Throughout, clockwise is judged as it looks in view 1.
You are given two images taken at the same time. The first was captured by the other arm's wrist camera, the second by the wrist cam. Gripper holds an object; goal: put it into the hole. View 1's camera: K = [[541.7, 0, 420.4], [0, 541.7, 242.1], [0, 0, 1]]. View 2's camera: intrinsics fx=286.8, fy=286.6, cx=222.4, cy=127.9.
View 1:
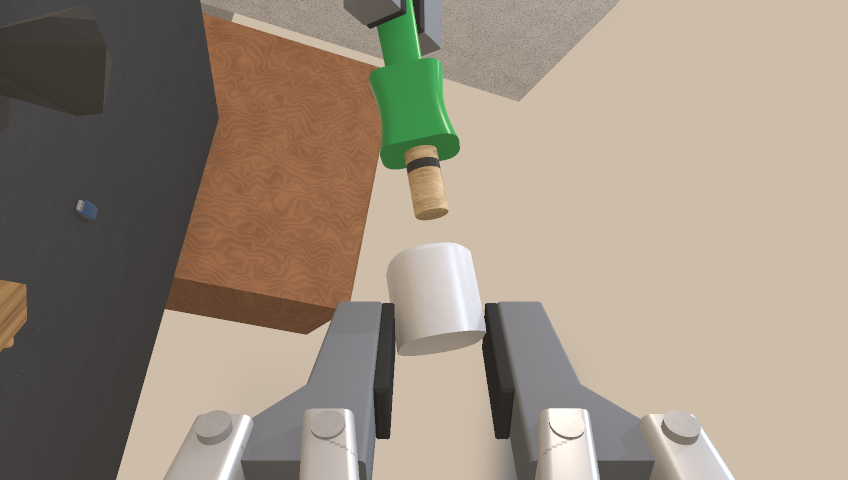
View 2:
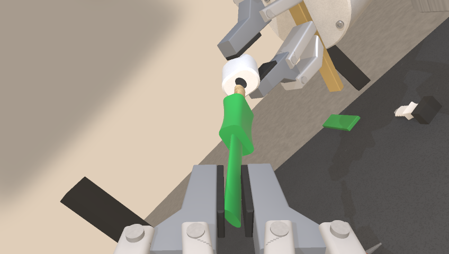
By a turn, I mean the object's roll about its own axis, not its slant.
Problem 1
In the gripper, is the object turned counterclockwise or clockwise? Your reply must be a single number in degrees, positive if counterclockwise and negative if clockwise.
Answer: -26

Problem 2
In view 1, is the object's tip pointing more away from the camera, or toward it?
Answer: toward
